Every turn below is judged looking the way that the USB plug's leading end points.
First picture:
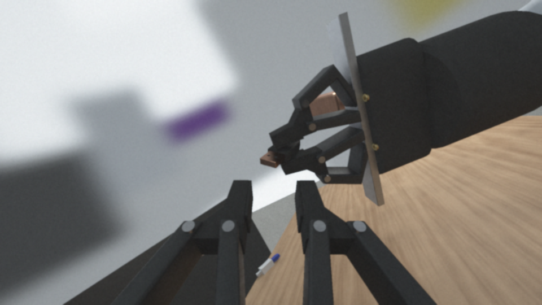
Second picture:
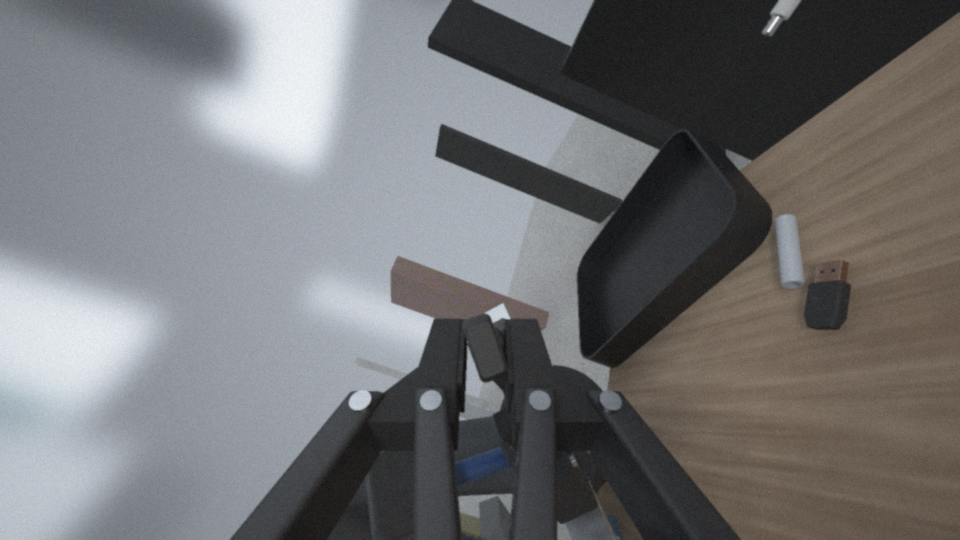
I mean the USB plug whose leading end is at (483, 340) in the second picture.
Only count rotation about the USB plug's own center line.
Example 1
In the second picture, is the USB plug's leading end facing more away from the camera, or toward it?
Away
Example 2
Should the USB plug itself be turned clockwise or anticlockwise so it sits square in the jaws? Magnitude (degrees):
Clockwise, 19 degrees
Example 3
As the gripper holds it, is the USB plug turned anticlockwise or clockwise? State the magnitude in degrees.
Anticlockwise, 19 degrees
